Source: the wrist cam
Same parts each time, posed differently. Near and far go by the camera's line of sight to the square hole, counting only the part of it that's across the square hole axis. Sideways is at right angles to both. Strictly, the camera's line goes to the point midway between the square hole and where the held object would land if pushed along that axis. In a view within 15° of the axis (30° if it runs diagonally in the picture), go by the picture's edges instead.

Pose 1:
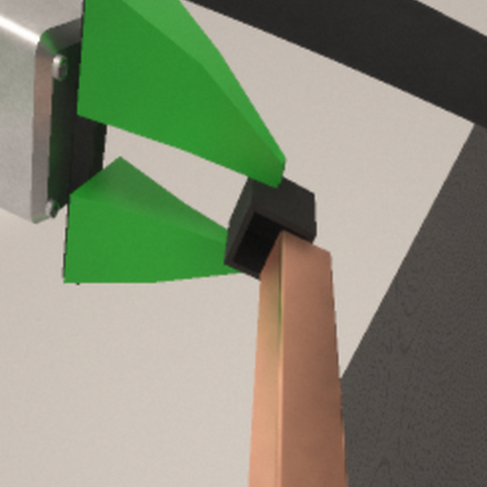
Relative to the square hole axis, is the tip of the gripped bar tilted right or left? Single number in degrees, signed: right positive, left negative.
0
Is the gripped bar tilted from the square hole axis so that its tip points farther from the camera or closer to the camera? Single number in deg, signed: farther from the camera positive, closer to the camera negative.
0
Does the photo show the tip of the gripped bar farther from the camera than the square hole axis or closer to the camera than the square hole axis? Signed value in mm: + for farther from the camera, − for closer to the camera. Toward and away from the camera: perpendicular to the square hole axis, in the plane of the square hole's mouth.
+3.7
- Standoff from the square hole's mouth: 0.6 mm

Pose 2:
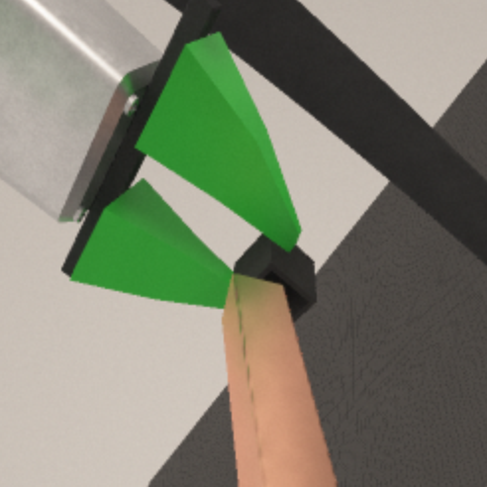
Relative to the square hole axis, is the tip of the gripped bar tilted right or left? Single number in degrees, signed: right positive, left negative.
-7
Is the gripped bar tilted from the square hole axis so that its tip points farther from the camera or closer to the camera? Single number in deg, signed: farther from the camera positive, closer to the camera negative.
+8
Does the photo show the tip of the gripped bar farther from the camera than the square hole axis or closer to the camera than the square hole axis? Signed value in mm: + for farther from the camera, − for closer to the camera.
-6.4
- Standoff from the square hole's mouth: 10.9 mm

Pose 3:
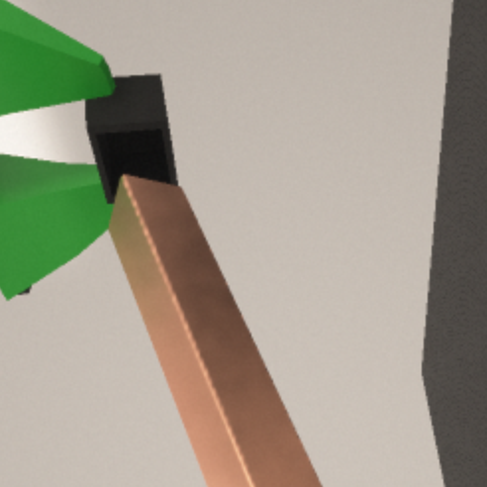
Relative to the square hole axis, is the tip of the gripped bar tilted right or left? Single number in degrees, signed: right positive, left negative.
-13
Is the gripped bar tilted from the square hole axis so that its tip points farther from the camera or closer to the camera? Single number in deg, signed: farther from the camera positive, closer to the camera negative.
-6
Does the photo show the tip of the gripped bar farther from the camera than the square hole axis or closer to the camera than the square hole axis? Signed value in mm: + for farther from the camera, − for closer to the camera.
+2.0
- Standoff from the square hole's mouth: 15.8 mm

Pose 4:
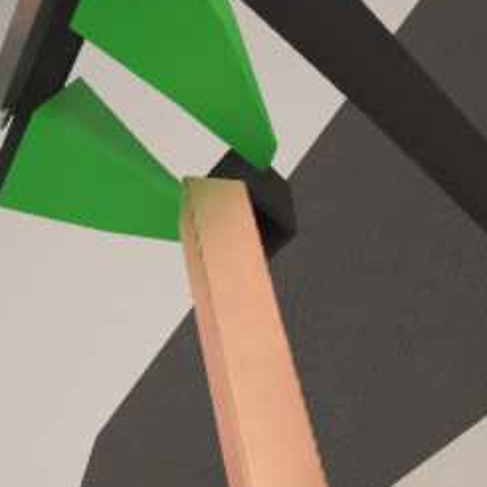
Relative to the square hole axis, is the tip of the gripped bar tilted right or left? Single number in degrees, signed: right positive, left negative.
-8
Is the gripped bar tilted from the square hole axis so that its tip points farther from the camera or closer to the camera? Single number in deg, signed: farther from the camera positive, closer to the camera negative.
-7
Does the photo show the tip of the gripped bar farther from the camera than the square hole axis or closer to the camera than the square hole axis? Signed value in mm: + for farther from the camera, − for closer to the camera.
-8.6
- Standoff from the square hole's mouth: 2.2 mm

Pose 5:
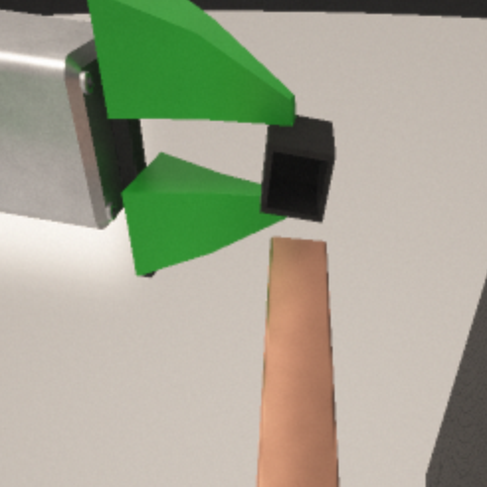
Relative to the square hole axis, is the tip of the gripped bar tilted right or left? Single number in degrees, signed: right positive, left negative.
0
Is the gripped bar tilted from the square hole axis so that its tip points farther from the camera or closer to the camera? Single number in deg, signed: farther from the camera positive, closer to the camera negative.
0
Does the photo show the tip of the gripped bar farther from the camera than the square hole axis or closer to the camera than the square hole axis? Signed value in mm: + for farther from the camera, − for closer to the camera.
+10.2
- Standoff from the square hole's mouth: 23.8 mm

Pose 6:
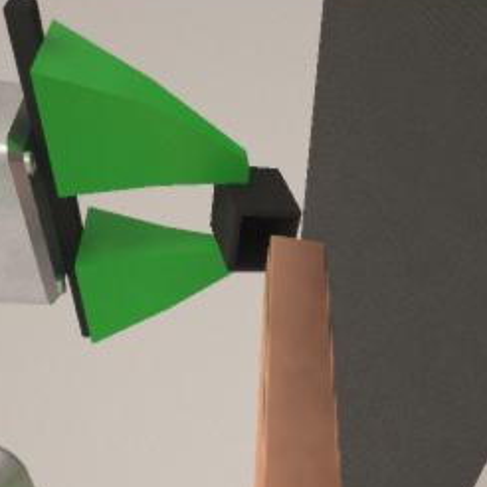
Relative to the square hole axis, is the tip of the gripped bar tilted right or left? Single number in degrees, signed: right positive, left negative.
+14
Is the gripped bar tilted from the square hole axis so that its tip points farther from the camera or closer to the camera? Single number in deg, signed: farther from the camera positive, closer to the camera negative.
+12
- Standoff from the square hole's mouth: 13.2 mm

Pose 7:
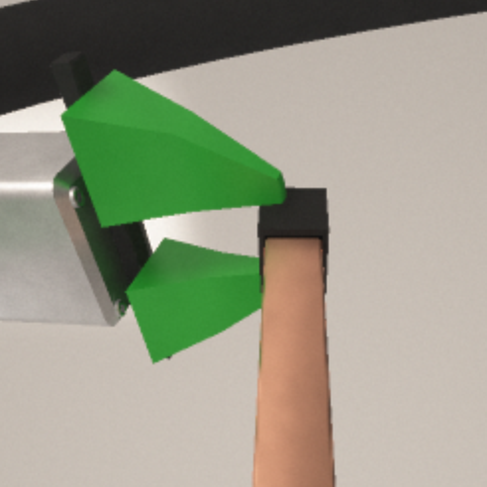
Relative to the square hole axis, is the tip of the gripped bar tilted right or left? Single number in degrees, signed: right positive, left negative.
0
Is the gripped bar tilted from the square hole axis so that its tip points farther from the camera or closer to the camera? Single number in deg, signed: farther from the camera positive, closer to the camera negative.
0
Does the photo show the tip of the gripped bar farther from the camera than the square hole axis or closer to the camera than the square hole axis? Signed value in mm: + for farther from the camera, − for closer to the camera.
0.0
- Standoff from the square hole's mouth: 1.2 mm

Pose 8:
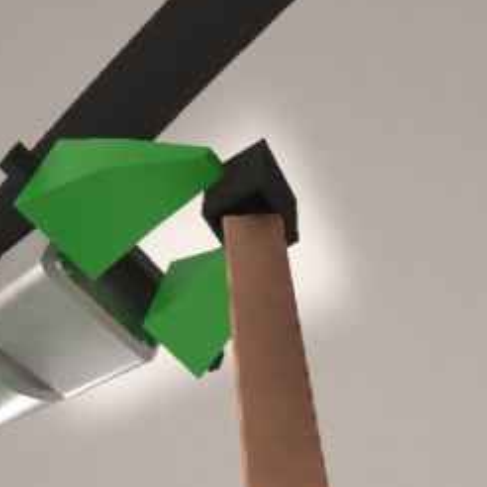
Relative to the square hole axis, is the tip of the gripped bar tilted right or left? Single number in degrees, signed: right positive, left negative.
-6
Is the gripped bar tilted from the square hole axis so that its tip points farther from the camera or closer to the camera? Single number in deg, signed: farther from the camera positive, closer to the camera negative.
-3
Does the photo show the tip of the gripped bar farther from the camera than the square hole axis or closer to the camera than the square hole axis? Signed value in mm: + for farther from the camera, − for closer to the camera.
+1.4
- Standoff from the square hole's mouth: 4.0 mm
